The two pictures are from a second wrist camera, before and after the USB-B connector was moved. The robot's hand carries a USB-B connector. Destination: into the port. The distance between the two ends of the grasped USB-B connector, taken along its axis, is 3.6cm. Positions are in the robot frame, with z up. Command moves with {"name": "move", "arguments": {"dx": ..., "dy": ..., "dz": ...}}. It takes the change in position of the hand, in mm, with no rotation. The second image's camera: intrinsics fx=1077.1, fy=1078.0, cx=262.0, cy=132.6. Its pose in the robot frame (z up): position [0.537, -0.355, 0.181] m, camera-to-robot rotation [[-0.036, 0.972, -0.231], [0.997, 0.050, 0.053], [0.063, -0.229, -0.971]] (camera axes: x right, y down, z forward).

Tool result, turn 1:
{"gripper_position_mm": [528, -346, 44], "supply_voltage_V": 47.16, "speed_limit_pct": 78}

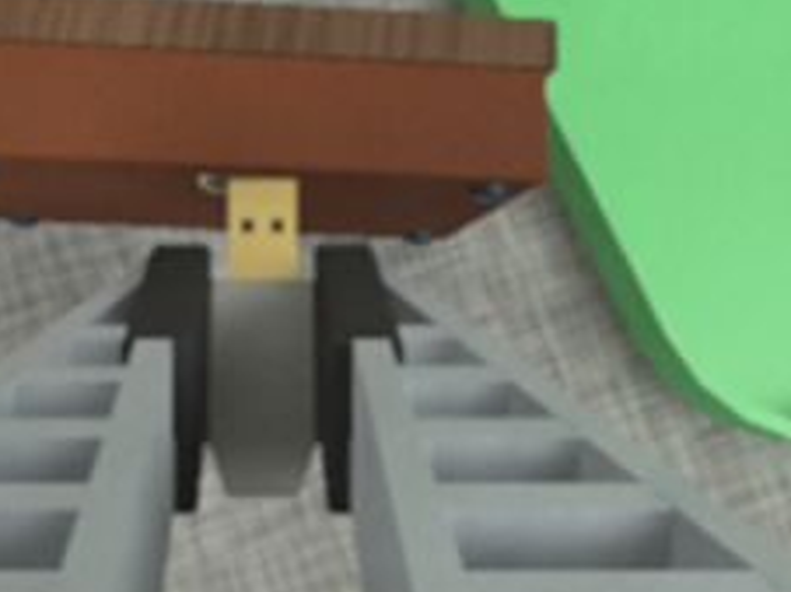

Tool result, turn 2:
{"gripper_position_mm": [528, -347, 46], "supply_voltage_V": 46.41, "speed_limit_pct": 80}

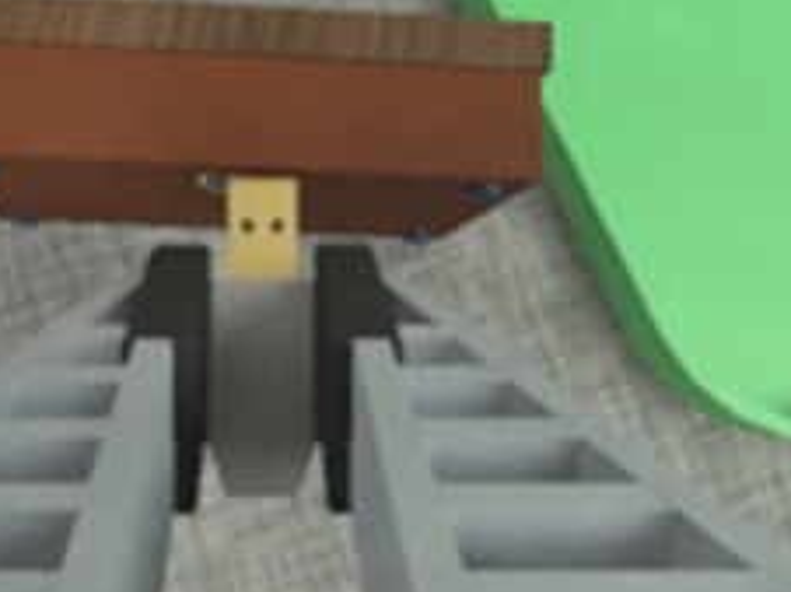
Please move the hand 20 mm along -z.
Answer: {"name": "move", "arguments": {"dx": 0, "dy": 0, "dz": -20}}
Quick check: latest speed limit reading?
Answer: 80%
